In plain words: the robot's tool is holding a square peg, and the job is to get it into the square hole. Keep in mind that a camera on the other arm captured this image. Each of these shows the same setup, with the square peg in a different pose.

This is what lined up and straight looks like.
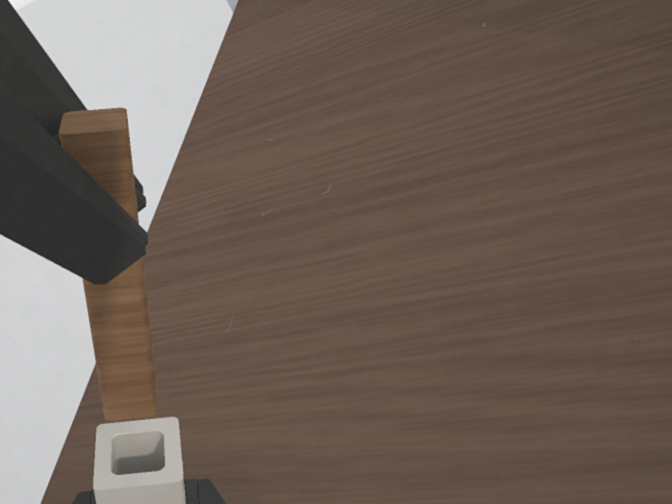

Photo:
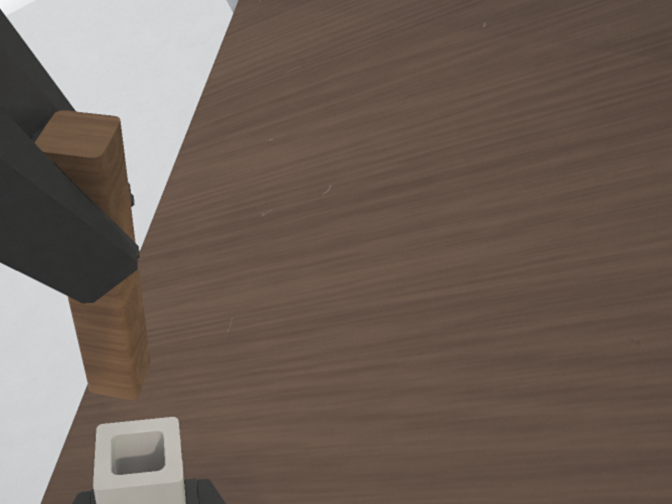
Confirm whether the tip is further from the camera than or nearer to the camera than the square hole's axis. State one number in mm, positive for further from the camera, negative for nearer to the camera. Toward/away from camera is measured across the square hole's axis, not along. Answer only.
2.4

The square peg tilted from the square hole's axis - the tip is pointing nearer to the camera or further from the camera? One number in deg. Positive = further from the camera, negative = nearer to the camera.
14

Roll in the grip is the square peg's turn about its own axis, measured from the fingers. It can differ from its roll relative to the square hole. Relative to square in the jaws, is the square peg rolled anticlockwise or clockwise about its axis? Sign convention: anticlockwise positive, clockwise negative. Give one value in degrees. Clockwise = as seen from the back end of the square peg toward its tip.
-21

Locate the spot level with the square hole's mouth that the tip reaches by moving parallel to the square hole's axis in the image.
(129, 440)

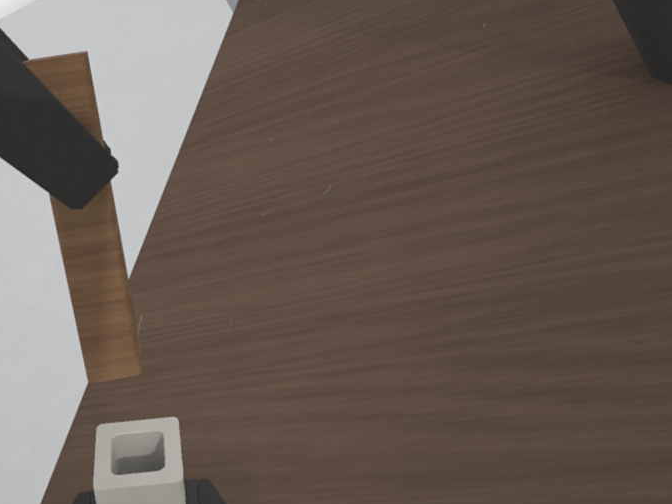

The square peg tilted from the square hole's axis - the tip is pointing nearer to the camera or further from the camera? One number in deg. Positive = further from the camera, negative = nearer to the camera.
-12

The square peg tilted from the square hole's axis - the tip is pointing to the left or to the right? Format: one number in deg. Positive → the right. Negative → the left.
3

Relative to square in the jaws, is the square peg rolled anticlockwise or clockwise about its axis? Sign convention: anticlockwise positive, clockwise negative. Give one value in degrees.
-7

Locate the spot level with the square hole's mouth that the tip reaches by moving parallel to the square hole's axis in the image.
(127, 452)
